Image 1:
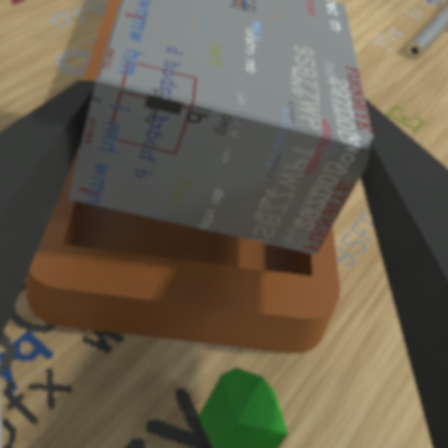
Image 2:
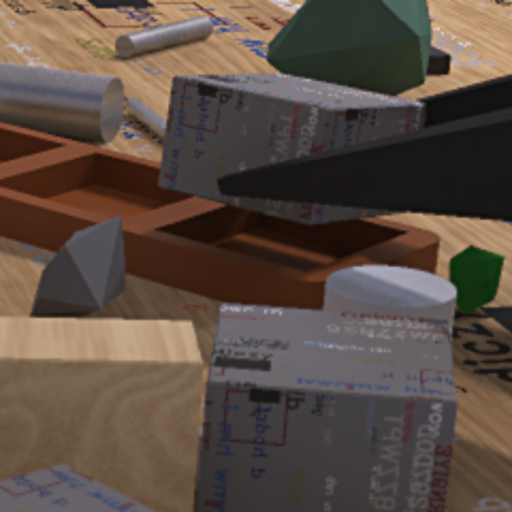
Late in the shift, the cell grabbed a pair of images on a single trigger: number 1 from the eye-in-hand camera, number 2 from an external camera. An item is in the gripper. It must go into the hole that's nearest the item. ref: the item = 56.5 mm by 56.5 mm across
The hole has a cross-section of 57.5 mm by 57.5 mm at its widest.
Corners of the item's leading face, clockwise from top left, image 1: (113, 53), (299, 101), (312, 253), (71, 199)
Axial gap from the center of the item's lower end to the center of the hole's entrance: 9.7 mm
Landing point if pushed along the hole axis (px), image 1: (197, 170)
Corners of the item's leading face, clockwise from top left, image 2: (160, 187), (261, 178), (406, 213), (308, 225)
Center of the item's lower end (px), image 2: (283, 200)
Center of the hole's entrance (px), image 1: (197, 171)
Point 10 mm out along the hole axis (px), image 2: (284, 199)
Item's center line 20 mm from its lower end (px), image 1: (224, 82)
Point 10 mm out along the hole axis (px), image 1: (202, 143)
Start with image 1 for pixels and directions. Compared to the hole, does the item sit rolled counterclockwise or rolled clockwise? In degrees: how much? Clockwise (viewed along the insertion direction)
0°
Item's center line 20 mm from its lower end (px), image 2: (293, 136)
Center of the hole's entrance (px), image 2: (282, 230)
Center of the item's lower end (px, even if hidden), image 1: (202, 143)
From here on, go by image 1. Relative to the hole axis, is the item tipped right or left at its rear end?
Right
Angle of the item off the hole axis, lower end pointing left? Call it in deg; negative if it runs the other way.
+8
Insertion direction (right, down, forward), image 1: [-0.15, 0.80, 0.58]
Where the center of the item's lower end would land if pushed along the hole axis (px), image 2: (281, 230)
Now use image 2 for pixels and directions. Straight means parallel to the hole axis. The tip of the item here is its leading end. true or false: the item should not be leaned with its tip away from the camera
false
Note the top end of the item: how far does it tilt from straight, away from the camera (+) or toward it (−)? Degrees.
7°
